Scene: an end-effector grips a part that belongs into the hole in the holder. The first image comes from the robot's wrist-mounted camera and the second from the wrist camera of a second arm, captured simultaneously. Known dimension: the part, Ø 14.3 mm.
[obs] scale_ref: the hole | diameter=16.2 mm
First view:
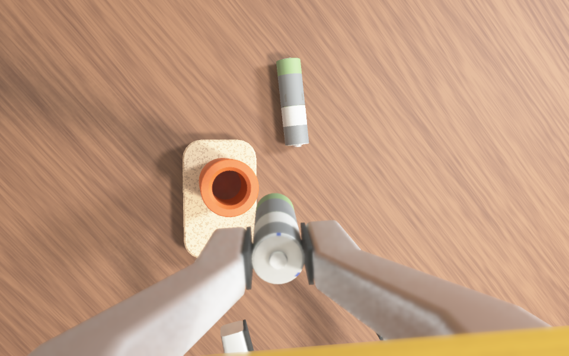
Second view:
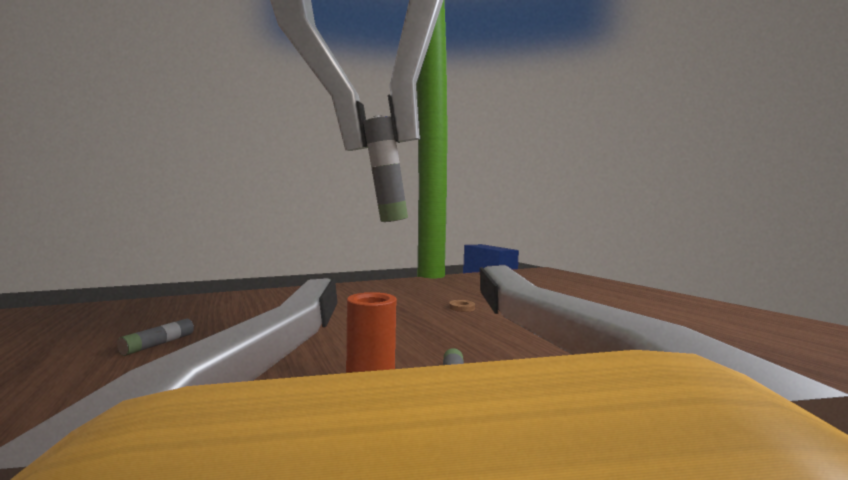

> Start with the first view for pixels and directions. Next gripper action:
Tilt the part's back end 9° right and 7° toward the top of the picture, pivoting on its tip. Shift the part 13 mm left and 6 mm toward the top of the picture. Then guide it straight in.
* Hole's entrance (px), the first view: (229, 188)
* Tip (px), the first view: (274, 211)
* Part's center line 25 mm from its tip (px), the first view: (276, 231)
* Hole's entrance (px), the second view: (371, 298)
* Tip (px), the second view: (394, 219)
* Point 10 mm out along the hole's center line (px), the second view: (372, 279)
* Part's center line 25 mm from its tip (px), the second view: (386, 170)
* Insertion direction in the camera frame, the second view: [-0.03, 1.00, 0.08]
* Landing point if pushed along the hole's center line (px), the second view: (392, 302)
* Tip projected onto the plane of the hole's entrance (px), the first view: (258, 199)

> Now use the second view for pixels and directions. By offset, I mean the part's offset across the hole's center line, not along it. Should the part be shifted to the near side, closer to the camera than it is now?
No

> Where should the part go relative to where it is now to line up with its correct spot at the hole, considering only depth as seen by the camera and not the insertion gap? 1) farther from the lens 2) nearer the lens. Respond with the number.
1

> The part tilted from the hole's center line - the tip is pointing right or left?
Right

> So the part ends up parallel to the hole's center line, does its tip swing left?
Yes
